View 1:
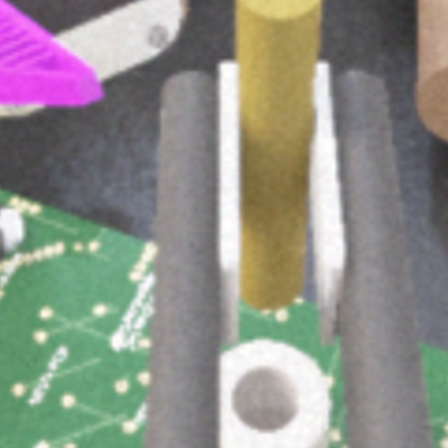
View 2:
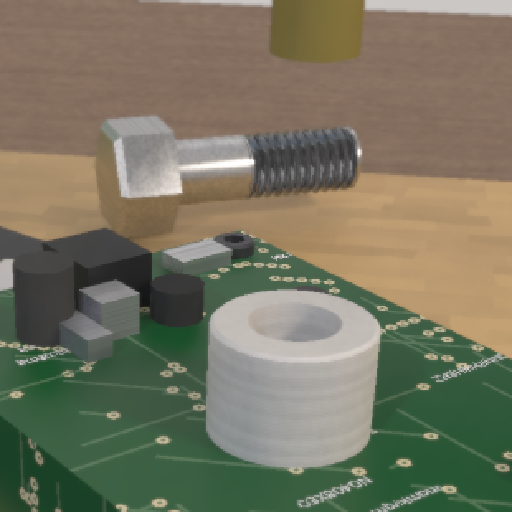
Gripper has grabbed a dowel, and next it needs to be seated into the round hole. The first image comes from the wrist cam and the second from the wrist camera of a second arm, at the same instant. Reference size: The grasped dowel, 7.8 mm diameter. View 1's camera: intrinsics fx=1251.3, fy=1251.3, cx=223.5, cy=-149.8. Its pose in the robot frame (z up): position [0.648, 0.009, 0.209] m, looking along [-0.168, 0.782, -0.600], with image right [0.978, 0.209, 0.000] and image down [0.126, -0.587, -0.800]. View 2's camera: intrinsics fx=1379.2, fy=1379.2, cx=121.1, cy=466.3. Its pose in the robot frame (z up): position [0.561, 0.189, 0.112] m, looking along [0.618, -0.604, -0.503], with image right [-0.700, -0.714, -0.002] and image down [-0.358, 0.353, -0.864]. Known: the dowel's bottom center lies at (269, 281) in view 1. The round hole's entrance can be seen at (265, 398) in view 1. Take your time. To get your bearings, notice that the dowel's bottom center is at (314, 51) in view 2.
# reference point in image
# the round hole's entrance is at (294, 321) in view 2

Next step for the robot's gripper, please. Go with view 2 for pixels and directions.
It's lined up and straight, so push it straight in.
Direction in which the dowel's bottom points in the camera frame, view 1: [0.00, 0.80, 0.60]
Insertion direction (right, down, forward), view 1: [0.00, 0.80, 0.60]
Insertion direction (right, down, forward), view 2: [0.00, 0.86, 0.50]
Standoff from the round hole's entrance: 25.3 mm
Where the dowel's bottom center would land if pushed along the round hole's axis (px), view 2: (296, 321)
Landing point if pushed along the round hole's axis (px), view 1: (264, 399)

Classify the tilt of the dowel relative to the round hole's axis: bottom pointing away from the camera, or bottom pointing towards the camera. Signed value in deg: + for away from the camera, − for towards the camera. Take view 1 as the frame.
0
